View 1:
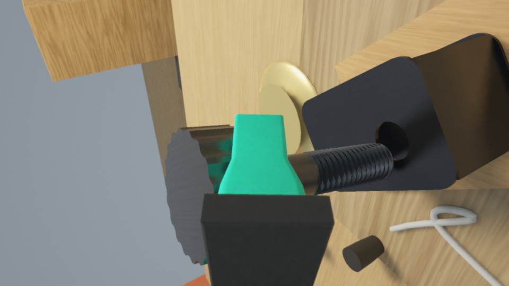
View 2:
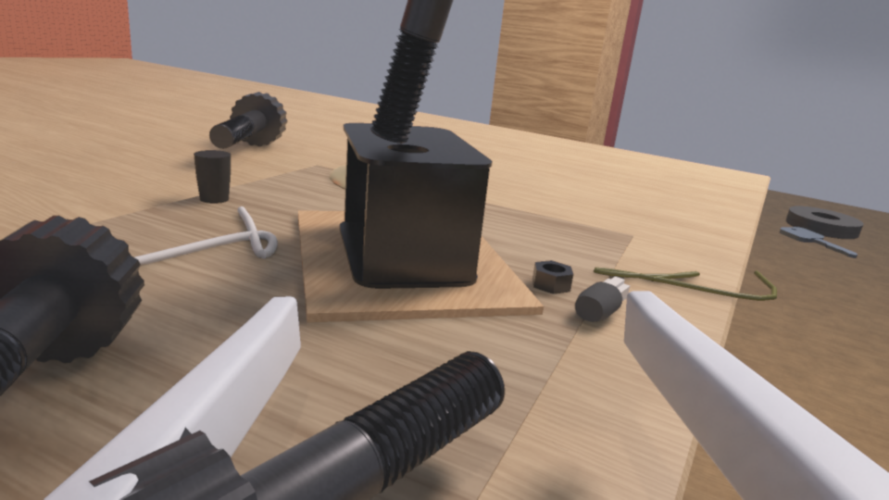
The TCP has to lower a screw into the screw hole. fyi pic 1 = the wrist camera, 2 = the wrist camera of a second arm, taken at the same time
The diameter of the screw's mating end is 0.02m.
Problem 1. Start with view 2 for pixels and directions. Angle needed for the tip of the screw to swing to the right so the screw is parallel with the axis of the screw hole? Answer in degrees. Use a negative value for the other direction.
13
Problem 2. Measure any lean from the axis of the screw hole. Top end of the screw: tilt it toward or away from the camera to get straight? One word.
away
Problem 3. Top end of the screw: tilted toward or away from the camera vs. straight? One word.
toward
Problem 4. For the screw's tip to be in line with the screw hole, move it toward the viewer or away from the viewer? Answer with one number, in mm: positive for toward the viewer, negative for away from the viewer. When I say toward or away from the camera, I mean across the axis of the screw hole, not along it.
7.1
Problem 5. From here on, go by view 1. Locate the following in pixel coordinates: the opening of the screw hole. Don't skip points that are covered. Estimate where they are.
(391, 141)
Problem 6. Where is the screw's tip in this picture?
(378, 161)
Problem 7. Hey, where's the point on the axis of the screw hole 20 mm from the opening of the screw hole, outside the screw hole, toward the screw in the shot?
(361, 154)
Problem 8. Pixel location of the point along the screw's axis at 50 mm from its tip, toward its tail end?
(303, 174)
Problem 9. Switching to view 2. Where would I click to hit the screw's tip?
(388, 135)
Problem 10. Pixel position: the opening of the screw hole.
(408, 148)
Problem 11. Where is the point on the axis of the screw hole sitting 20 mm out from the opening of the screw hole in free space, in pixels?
(411, 106)
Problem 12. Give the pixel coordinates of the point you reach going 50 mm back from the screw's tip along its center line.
(420, 33)
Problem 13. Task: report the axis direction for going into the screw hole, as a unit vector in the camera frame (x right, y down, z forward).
[-0.10, 0.93, 0.35]
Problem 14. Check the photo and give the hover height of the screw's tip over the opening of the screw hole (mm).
4.2 mm
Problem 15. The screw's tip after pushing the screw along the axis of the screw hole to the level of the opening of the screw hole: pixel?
(388, 144)
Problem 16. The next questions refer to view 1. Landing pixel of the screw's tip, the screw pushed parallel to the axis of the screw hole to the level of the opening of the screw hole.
(383, 158)
